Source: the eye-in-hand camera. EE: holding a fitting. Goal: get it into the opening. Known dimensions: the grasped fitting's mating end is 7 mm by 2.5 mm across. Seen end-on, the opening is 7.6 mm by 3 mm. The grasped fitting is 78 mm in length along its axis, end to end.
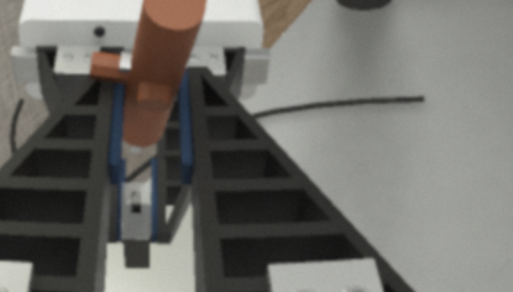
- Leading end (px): [136, 141]
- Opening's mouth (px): [136, 202]
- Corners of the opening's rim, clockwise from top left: [131, 191], [141, 191], [141, 213], [131, 213]
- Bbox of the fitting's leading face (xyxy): [130, 129, 141, 153]
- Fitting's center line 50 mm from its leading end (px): [157, 63]
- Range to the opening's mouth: 23.0 cm
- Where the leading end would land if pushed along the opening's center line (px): [136, 184]
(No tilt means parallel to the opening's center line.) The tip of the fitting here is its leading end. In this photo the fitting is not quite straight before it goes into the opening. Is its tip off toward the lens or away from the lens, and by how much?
Away from the lens, 8.8°
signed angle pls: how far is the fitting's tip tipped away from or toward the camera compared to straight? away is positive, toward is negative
+8.8°
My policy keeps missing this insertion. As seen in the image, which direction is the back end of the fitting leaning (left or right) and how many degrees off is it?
Right, 5.9 degrees
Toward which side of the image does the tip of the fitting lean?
Left
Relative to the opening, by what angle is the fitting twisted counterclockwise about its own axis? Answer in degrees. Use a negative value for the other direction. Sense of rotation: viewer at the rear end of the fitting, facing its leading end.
-4.9
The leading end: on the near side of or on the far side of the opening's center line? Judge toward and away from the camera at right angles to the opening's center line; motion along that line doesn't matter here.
Far side
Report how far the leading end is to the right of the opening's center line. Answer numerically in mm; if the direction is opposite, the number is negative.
0.3
